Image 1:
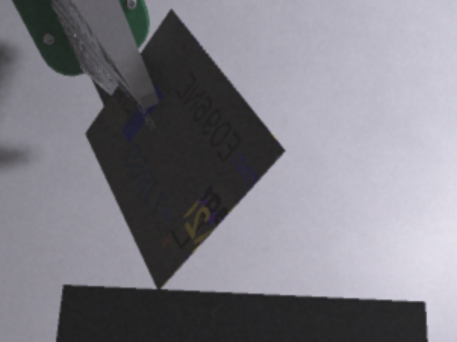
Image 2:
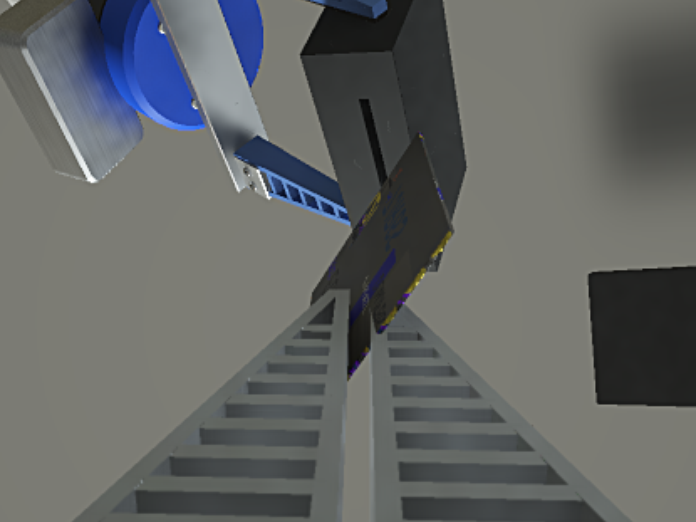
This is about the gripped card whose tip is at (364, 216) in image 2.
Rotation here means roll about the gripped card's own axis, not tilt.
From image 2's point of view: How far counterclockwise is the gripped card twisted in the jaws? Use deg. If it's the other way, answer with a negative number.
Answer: -32

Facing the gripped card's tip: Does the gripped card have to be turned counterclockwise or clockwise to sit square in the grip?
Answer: clockwise

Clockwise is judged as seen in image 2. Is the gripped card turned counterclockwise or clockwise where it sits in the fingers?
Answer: clockwise
